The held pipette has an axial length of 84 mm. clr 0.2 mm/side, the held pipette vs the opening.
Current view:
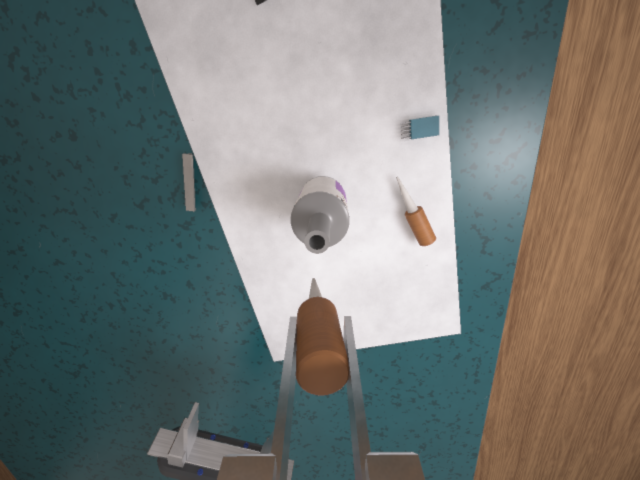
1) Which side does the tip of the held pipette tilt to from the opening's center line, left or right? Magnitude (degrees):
Left, 5°
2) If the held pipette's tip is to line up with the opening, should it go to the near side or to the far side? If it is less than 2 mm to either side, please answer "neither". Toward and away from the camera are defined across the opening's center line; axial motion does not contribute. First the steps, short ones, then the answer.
Tip at [313, 279], opening at [317, 242]
Gap along the axis ≈ 27.7 mm
Pushed straight in, it lands at [316, 260]
Its miss has a component of 17.8 px to the far side
Scale that way ≈ 1.24 px/mm
Offset = 17.8 / 1.24 = 14.4 mm
Final answer: Near side
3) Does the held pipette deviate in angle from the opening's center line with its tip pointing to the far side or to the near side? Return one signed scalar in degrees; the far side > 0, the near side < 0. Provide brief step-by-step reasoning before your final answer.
If it were straight, the held pipette would be seen about 31° from end-on
It's seen about 25° from end-on
Its rear end leans 31 - 25 = 6° to the near side, so its tip points to the far side
Final answer: 6
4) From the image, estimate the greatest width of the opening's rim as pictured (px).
16 px
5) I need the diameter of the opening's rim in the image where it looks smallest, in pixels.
15 px
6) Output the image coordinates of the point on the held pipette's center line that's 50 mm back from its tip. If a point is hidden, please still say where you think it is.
[318, 323]
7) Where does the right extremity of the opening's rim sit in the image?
[325, 243]
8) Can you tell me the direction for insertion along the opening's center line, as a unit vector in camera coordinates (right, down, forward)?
[0.03, -0.38, 0.92]
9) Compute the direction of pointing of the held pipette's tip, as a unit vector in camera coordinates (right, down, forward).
[-0.07, -0.28, 0.96]
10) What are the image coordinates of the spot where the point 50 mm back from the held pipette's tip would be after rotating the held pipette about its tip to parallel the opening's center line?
[306, 332]
